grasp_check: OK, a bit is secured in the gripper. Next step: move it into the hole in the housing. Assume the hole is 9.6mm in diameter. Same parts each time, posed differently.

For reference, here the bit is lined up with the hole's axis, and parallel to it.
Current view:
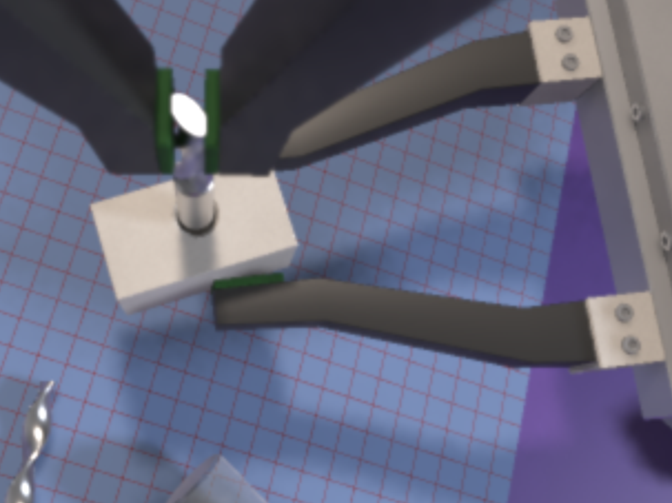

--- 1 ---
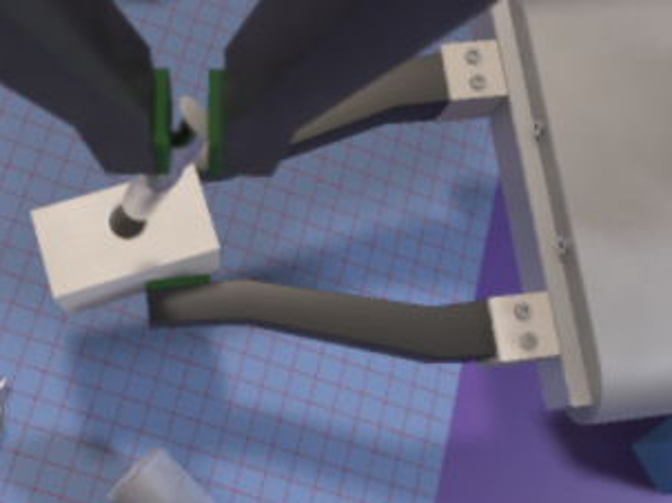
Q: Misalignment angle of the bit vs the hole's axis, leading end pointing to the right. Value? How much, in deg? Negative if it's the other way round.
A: -11
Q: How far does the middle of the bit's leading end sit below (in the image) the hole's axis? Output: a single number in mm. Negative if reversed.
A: 2.1

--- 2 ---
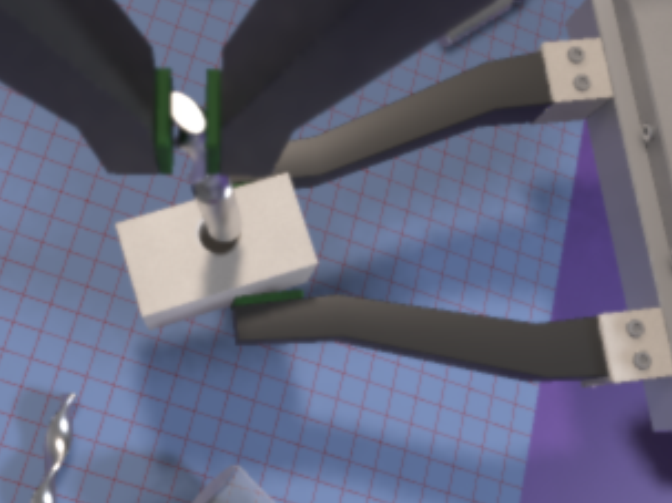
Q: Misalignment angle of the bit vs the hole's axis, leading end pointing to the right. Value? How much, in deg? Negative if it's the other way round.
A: 6
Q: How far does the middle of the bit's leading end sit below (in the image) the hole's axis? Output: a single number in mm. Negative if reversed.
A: -0.1

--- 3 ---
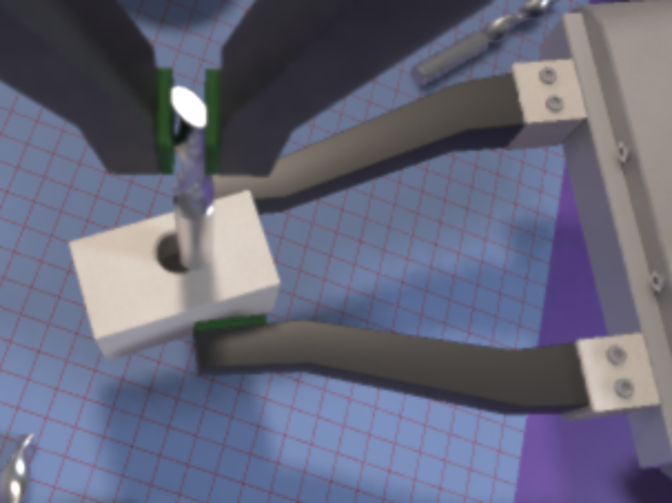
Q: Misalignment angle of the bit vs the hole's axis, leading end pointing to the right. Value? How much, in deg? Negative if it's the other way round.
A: 0
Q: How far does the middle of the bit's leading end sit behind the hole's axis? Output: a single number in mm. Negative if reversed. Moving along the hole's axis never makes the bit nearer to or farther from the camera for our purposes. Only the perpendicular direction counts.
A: -1.0

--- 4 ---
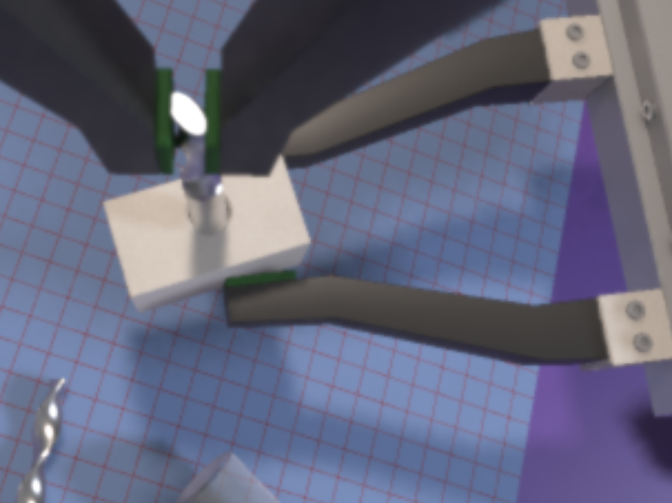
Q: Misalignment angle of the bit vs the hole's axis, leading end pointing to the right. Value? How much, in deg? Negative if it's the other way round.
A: 3
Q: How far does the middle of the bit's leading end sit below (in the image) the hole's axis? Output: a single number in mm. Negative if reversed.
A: 2.2

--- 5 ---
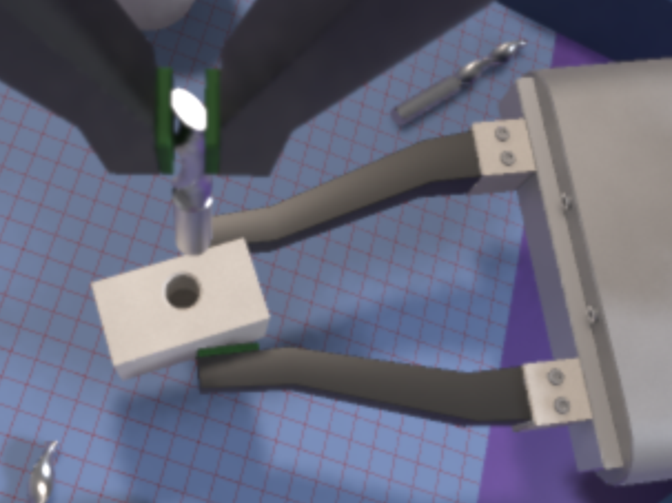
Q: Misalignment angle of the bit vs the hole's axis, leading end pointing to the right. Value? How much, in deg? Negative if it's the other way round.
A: 0
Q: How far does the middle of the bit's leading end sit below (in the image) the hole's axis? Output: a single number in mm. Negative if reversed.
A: -2.1

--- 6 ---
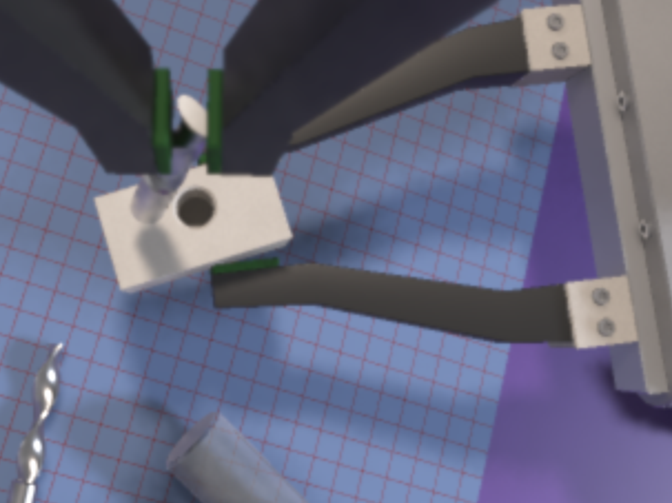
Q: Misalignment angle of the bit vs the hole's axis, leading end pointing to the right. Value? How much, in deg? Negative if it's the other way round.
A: -10
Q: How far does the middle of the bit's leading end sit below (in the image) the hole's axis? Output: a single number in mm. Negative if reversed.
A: 1.4

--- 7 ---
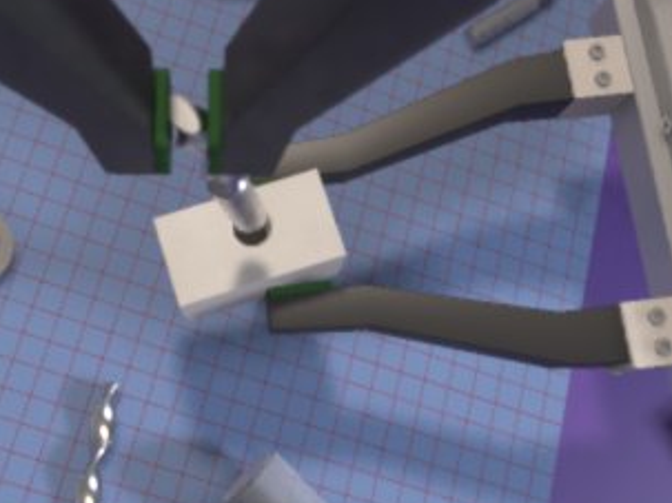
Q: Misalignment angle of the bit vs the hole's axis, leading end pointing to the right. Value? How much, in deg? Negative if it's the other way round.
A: 8
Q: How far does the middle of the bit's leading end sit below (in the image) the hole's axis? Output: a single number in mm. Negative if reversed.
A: 1.8
